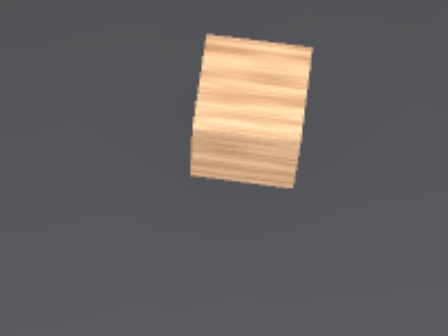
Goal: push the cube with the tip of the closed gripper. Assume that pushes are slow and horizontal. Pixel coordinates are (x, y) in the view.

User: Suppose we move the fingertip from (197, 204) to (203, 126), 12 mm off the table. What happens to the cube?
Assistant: It slides, and turns clockwise by about 40° (seen from above).
